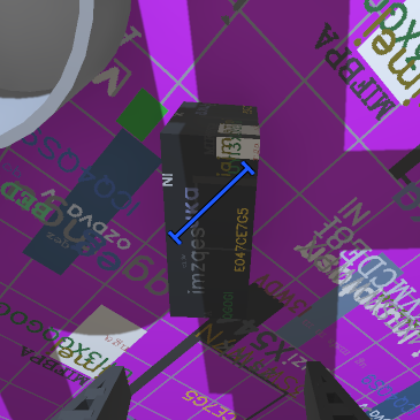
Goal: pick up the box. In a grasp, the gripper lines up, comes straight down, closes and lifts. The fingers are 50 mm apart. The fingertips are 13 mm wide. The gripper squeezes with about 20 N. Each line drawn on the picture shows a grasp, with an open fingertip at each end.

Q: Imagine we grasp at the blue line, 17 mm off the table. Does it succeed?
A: No.
